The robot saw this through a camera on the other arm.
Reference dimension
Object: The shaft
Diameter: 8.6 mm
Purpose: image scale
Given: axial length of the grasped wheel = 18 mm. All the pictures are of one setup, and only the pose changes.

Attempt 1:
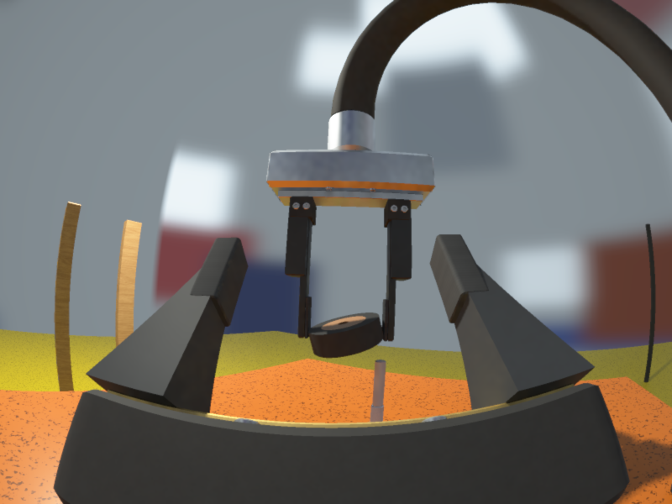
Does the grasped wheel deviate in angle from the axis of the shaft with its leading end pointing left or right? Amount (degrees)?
right, 14.6°
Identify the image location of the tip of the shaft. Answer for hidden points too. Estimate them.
(380, 360)

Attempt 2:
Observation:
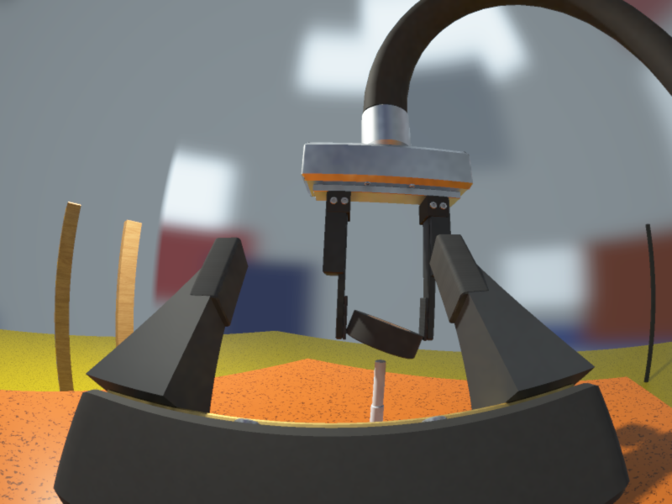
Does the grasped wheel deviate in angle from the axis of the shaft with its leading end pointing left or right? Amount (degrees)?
left, 19.6°
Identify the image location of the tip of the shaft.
(380, 360)

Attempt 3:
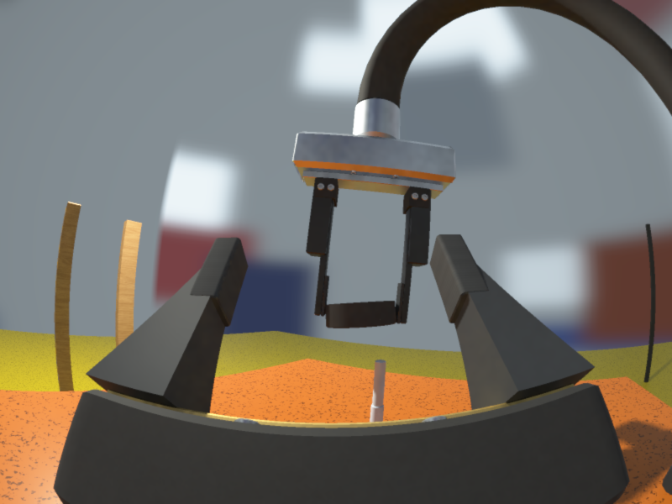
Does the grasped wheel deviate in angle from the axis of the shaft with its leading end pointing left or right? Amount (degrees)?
right, 5.2°
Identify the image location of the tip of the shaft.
(380, 360)

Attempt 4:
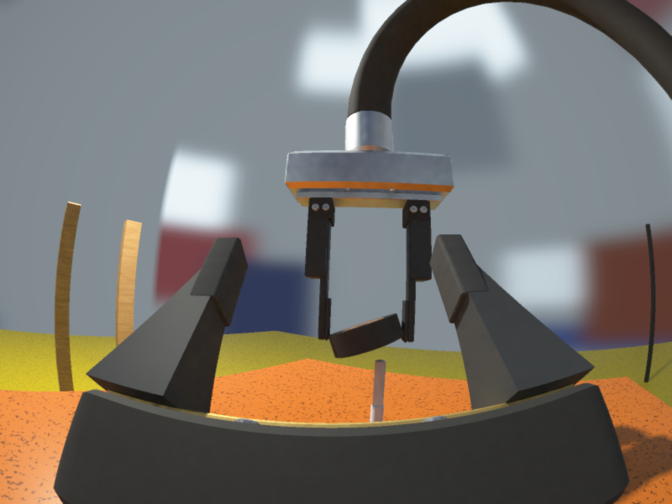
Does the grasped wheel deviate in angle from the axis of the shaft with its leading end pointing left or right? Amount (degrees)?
right, 20.4°
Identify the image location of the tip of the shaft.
(380, 360)

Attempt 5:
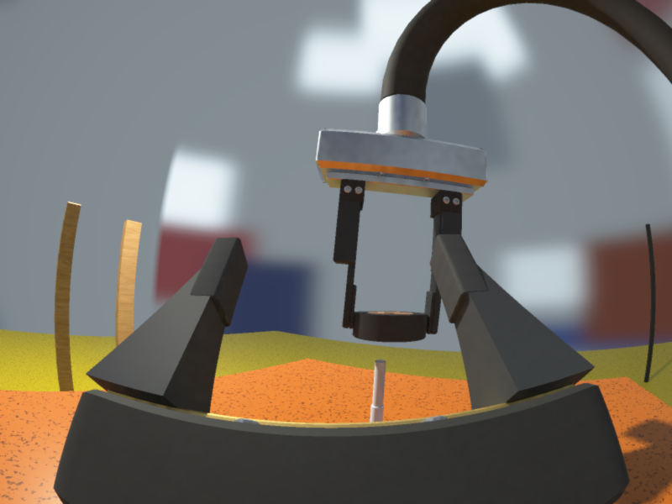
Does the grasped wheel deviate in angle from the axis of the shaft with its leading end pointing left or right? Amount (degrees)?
0.0°
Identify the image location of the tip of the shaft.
(380, 360)

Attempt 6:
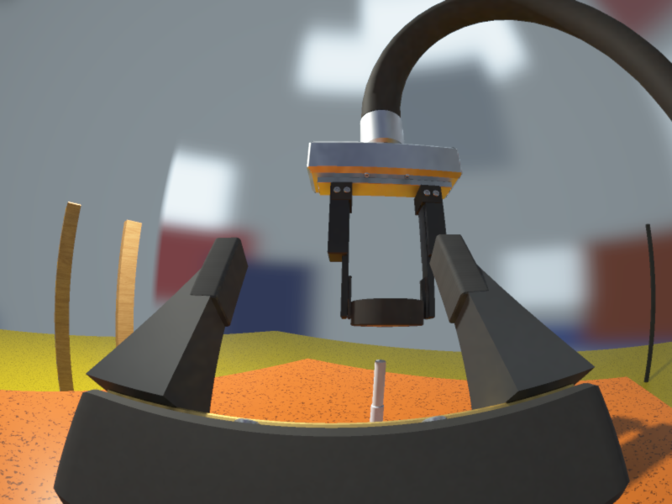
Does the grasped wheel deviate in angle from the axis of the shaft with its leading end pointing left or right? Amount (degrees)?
right, 1.6°
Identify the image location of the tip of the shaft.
(380, 360)

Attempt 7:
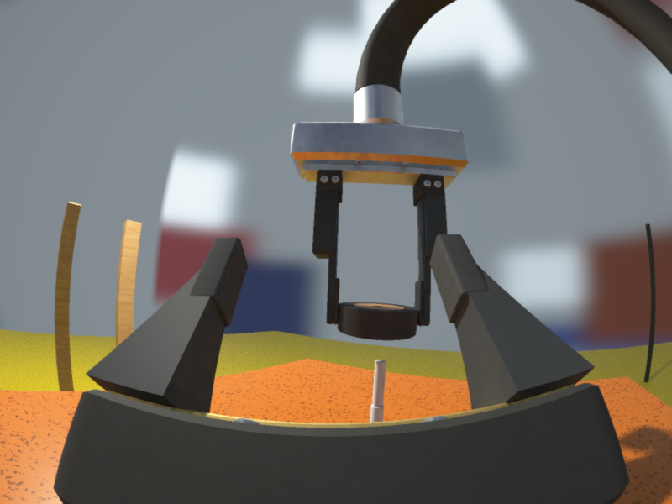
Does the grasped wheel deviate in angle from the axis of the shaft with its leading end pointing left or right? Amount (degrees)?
left, 2.6°
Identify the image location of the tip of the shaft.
(380, 360)

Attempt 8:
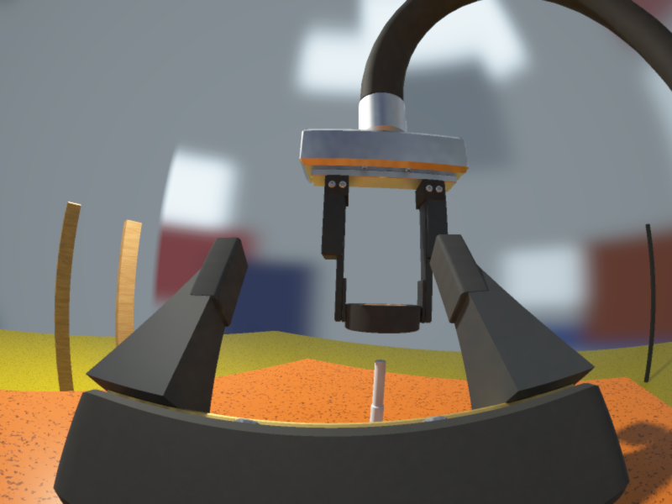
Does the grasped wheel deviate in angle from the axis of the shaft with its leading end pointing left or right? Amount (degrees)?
0.0°
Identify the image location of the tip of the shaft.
(380, 360)
